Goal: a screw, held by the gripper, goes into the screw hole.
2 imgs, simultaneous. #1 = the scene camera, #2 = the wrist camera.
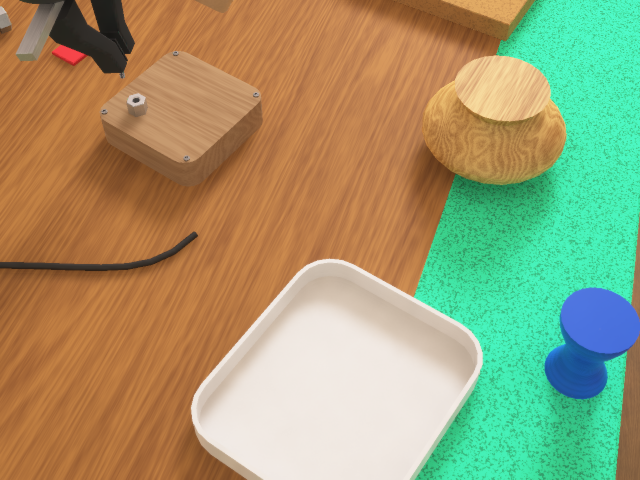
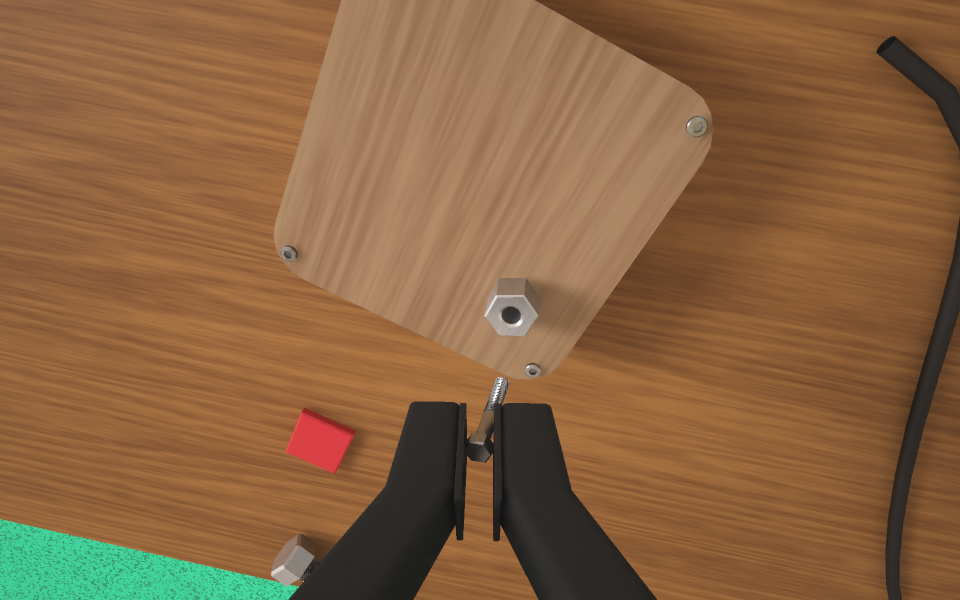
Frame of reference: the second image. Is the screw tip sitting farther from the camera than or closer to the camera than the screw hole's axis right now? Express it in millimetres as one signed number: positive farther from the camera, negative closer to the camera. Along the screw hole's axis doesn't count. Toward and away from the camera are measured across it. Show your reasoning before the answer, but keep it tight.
The second image: tip at (502, 382), screw hole at (511, 316)
The first image: tip at (122, 77), screw hole at (135, 99)
Let g be the gap along the axis, d the offset away from the second image's camera, and s the offset to the right in the second image
s ≈ 0.3 mm
In the second image it looks 13.5 mm out along the axis: 0.5 g + 0.87 d = 13.5
In the first image it looks 14.7 mm out along the axis: 0.74 g + 0.35 d - 0.57 s = 14.7
Solving: g = 17.5 mm, d = 5.4 mm
Answer: +5.4
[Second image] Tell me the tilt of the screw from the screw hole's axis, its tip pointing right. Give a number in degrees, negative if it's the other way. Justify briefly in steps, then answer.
Tip at (502, 382)
20 mm back along its center line: (478, 450)
If it were straight, that would be at (492, 451)
The difference has a component of 14.0 px left
At about 5.76 px/mm, that's 14.0 / 5.76 = 2.4 mm
Its back end leans asin(2.4 / 20) = 7° that way, so its tip points right
Answer: +7
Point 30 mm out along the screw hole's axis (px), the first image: (127, 62)
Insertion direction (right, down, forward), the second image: [0.13, -0.47, 0.88]
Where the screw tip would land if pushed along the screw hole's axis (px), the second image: (509, 337)
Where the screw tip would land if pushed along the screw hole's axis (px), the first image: (127, 98)
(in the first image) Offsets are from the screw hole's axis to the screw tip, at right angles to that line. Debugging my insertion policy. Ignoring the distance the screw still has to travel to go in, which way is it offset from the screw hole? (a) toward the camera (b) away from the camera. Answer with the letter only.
b
